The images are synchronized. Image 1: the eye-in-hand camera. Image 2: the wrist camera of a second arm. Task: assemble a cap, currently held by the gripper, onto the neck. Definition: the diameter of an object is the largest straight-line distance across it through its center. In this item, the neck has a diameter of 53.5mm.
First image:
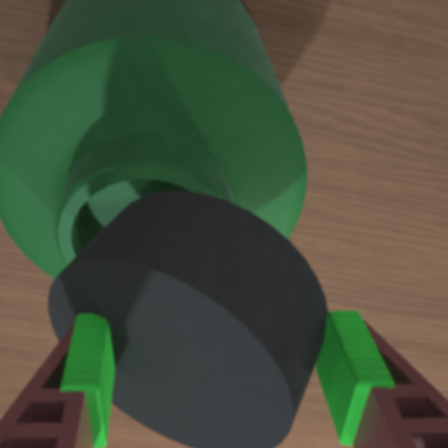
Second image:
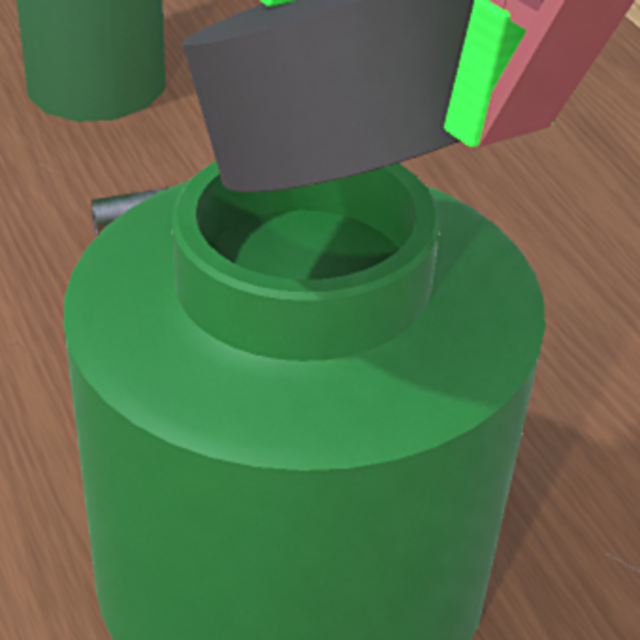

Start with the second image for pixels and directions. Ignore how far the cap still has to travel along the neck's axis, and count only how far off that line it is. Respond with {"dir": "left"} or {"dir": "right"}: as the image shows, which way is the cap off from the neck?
{"dir": "right"}
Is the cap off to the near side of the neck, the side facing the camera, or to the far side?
near
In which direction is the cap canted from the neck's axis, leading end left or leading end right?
right
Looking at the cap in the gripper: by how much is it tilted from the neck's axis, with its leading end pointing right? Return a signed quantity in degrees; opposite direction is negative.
+18
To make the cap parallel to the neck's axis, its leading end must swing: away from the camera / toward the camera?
away
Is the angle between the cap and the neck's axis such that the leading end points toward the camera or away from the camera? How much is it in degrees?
toward, 22°
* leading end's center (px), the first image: (208, 293)
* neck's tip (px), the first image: (146, 243)
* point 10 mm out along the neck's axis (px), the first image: (145, 266)
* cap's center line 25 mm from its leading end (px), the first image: (160, 367)
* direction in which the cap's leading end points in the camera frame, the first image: [0.47, -0.61, 0.64]
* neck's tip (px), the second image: (305, 210)
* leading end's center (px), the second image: (381, 133)
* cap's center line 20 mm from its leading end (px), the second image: (354, 19)
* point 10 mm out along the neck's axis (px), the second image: (307, 167)
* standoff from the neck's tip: 24 mm
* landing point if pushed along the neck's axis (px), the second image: (371, 245)
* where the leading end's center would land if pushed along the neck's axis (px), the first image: (203, 232)
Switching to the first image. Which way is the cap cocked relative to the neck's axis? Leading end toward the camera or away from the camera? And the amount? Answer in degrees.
toward, 1°
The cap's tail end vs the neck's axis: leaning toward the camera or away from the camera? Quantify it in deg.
away, 1°
